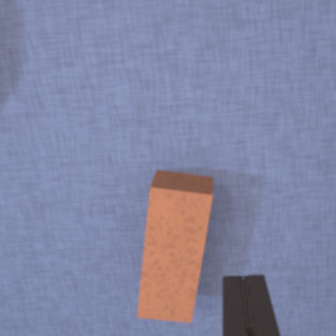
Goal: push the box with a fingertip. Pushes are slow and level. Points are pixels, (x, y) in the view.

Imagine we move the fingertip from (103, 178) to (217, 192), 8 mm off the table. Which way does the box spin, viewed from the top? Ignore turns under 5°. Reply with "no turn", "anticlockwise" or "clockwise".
clockwise
